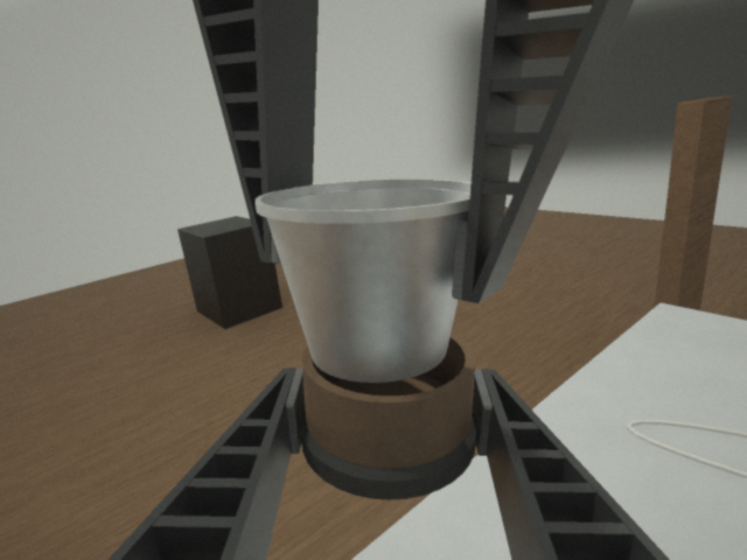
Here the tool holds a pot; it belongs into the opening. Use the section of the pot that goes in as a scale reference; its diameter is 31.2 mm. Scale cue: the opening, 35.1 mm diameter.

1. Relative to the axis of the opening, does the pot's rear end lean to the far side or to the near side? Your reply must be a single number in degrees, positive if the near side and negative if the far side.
-1
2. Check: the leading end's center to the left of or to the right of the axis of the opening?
Left
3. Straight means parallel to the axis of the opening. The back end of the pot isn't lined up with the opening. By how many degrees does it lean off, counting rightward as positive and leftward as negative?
-2°
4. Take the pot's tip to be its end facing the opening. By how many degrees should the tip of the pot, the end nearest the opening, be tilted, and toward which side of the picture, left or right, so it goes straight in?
2° to the left
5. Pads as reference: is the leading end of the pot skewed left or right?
Right
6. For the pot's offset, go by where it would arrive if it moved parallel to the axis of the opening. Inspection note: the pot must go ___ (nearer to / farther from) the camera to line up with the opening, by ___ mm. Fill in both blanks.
Nearer to, 1.3 mm
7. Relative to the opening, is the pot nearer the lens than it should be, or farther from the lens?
Farther
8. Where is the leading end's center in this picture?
[378, 347]
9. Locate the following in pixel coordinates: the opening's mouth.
[388, 353]
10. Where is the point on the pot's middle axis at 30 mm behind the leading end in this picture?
[372, 220]
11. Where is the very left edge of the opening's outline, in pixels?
[312, 353]
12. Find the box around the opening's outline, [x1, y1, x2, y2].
[311, 322, 465, 395]
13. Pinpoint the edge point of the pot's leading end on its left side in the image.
[312, 349]
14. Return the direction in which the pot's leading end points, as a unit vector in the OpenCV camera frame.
[0.05, 0.95, 0.31]
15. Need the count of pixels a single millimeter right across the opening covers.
4.3
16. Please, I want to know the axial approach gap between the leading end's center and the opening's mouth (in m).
0.0008 m
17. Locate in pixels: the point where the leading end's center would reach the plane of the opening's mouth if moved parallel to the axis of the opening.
[378, 350]
